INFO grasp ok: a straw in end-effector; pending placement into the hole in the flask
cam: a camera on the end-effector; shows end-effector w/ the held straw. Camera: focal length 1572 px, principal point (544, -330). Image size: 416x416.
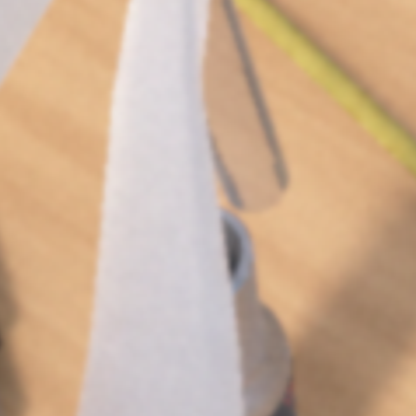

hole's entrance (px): (199, 254)
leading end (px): (255, 180)
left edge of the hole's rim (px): (157, 264)
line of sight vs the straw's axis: 21 degrees
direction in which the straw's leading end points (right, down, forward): [-0.02, 0.60, 0.80]
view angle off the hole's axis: 22 degrees
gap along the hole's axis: 11.1 mm
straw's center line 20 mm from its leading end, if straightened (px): (247, 103)
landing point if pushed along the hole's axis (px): (260, 217)
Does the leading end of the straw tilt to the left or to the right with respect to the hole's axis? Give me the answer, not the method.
right
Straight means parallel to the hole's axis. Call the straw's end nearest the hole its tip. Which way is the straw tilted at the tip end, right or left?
Right
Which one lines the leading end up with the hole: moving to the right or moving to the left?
left
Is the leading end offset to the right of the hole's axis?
yes
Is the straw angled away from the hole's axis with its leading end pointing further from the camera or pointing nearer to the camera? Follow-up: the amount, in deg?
further, 3 degrees
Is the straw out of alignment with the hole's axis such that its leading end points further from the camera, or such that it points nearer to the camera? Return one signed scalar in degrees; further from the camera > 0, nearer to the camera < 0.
3
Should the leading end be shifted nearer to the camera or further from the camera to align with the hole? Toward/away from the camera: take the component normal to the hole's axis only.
nearer
